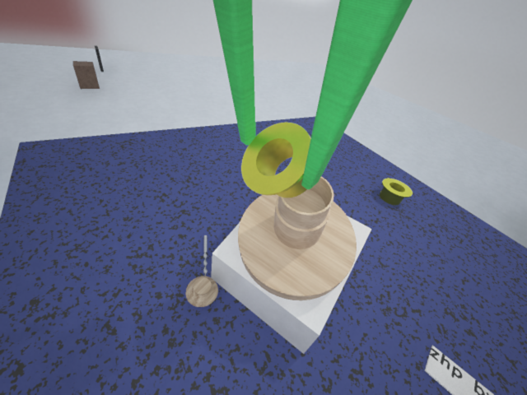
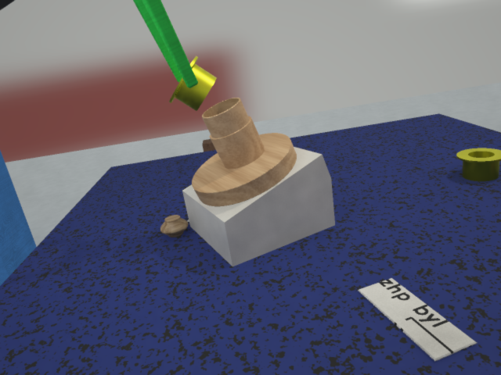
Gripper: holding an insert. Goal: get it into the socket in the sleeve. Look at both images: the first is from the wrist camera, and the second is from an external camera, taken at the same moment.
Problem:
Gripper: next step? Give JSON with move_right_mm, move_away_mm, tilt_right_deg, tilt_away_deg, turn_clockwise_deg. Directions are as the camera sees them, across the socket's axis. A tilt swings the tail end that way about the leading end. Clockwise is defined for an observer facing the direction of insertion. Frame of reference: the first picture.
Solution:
{"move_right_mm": 12.4, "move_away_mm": -2.2, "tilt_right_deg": 27, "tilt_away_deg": 20, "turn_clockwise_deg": 0}
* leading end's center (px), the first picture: (291, 173)
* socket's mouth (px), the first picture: (306, 191)
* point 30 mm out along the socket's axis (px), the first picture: (313, 161)
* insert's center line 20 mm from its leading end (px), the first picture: (277, 160)
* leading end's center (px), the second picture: (206, 94)
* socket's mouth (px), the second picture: (220, 107)
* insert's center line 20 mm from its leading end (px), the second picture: (187, 82)
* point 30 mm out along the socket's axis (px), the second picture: (205, 75)
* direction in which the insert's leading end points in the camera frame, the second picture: [0.83, 0.50, 0.24]
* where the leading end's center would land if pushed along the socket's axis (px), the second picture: (213, 107)
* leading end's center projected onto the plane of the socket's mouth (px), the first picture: (289, 185)
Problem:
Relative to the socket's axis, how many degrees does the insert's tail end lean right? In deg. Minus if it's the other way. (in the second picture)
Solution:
-32
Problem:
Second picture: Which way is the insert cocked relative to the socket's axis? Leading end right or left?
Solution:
right
